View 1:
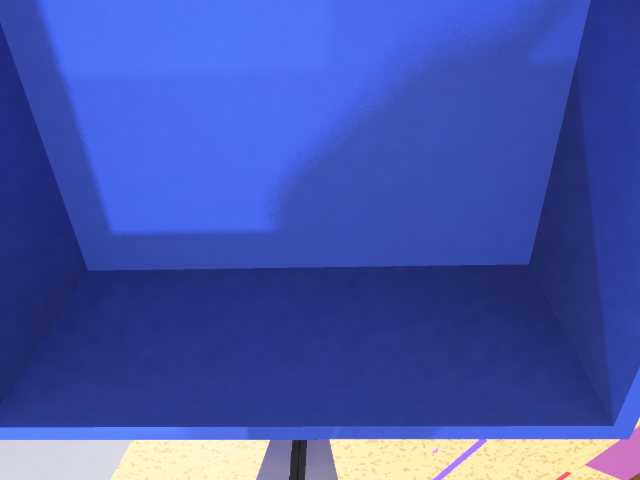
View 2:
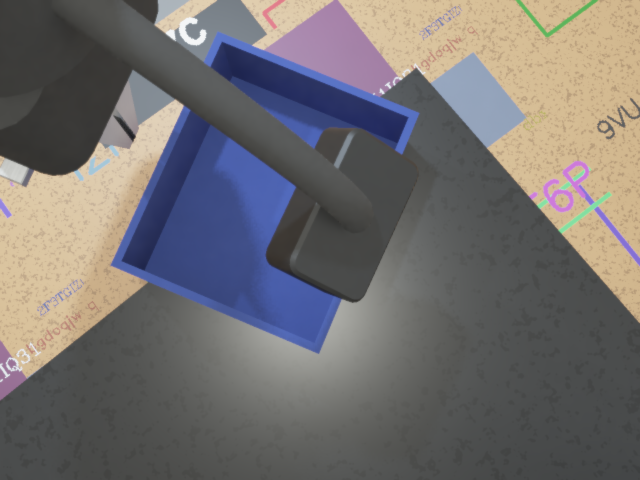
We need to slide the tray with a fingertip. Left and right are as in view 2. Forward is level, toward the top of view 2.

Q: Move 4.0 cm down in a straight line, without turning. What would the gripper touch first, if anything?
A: The table
